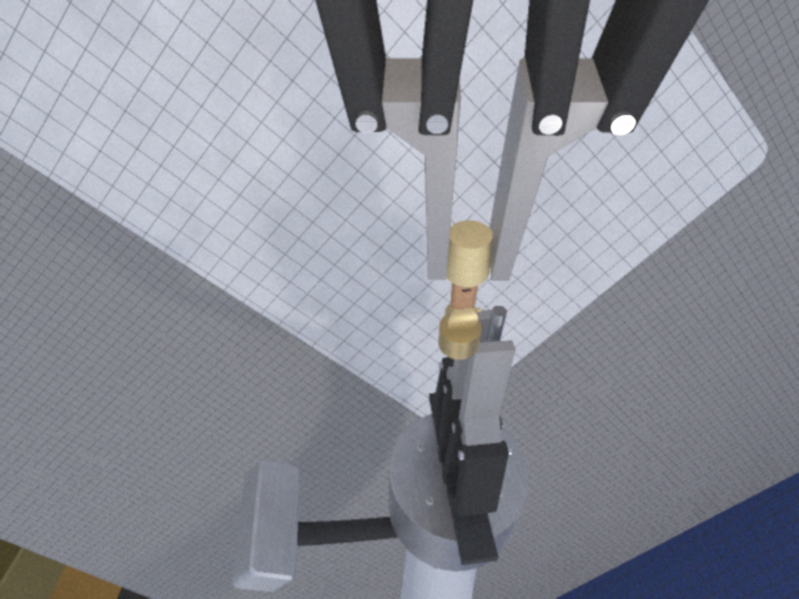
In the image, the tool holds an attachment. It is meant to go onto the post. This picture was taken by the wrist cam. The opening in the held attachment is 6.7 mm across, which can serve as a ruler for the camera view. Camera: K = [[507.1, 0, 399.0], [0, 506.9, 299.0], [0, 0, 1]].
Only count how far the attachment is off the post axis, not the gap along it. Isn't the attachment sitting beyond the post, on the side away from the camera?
No
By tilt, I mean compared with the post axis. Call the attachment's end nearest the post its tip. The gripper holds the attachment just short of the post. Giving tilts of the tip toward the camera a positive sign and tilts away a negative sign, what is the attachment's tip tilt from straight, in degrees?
-4°
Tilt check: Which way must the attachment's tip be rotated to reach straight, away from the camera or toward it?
The tip must be rotated 4° toward the camera.
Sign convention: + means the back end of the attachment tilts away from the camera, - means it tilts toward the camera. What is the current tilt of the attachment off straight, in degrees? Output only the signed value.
-4
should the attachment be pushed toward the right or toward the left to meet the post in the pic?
toward the right
